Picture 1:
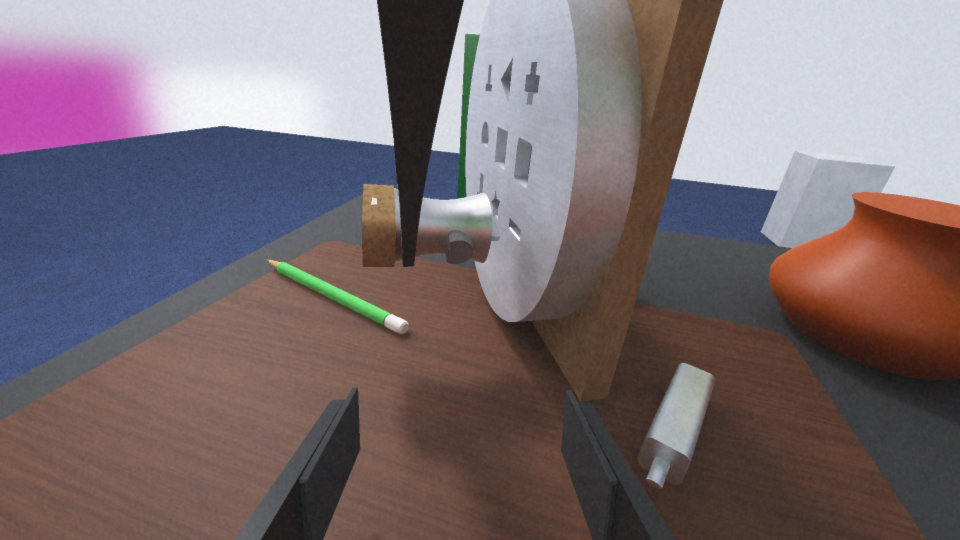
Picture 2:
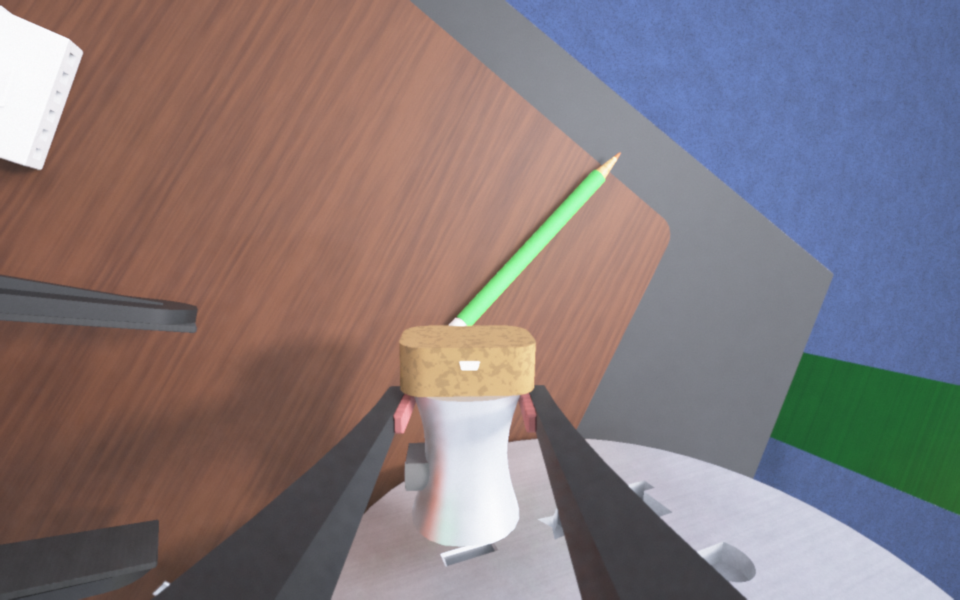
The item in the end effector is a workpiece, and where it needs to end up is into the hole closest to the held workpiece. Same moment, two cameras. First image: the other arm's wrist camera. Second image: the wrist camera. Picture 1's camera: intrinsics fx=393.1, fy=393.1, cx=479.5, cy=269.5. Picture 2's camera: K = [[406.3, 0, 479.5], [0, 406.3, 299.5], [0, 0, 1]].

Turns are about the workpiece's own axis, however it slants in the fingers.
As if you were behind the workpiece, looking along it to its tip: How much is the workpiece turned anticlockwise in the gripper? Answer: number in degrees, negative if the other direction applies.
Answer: 4.1

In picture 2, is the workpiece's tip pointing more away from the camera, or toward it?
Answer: away

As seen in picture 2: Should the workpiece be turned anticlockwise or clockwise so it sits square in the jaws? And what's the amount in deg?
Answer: 4.1 degrees clockwise

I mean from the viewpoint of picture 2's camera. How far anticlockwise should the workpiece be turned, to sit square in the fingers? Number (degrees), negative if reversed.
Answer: -4.1
